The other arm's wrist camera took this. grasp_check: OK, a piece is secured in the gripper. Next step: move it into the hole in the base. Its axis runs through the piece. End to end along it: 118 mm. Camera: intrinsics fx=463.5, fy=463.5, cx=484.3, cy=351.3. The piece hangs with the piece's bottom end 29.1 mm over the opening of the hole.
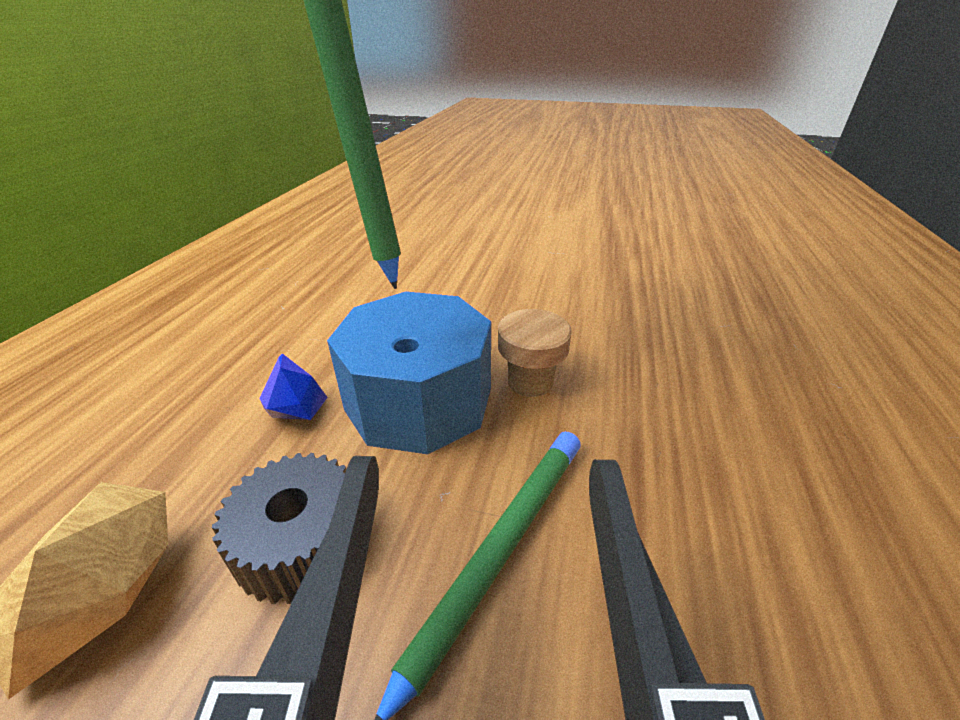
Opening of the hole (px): x=406, y=344
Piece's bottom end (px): x=395, y=288
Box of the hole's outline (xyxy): [393, 337, 418, 351]
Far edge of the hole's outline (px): x=405, y=337
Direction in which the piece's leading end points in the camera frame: [0.14, 0.86, 0.50]
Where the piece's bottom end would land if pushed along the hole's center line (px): x=403, y=352
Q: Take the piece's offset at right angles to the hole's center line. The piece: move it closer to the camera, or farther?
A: Farther
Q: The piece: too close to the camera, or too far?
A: Too close
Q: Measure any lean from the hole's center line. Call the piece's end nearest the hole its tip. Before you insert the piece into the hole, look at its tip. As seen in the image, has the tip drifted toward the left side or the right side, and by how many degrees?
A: The right side, 7 degrees
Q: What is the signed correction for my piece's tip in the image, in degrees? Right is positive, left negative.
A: -7°
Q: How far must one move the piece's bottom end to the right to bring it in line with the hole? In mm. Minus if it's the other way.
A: 1.4
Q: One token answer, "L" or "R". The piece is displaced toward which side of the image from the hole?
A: L
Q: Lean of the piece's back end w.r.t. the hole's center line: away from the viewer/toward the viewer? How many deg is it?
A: Away, 8 degrees
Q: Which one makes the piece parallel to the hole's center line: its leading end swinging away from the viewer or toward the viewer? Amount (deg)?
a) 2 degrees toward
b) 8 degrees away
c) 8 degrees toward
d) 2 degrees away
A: b
